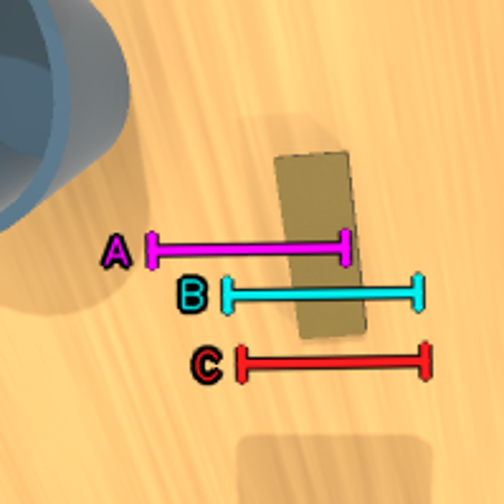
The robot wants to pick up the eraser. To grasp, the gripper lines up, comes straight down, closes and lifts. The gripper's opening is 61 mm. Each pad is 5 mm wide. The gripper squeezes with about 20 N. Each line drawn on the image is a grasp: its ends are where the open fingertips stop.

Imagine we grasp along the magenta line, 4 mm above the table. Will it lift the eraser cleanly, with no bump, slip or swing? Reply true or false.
false
